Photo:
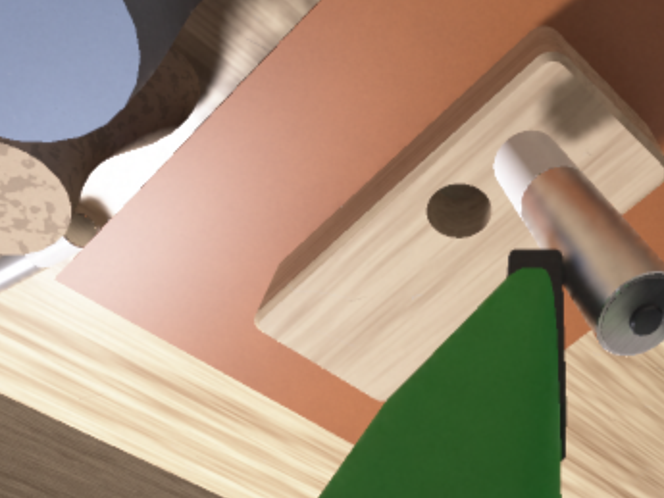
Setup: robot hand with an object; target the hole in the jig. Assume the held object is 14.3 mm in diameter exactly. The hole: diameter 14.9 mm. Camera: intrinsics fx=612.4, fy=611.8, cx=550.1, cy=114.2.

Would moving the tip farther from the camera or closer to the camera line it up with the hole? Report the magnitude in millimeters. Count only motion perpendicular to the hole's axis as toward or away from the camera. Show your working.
Tip at (526, 160), hole at (459, 211)
Gap along the axis ≈ 8.0 mm
Pushed straight in, it lands at (523, 143)
Its miss has a component of 64.7 px closer to the camera
Scale that way ≈ 3.84 px/mm
Offset = 64.7 / 3.84 = 16.8 mm
Answer: 16.8 mm farther
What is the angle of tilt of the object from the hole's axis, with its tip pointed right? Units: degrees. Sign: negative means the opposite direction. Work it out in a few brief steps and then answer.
Tip at (526, 160)
50 mm back along its center line: (643, 316)
If it were straight, that would be at (553, 340)
The difference has a component of 92.5 px right
At about 7.22 px/mm, that's 92.5 / 7.22 = 12.8 mm
Its back end leans asin(12.8 / 50) = 15° that way, so its tip points left
Answer: -15
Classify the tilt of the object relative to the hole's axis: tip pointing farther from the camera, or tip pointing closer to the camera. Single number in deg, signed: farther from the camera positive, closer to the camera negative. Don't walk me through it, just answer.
2
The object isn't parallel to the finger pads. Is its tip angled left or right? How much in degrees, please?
21° left
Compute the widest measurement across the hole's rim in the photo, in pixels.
65
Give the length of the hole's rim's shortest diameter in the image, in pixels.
54
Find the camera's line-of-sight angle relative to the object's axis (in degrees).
33
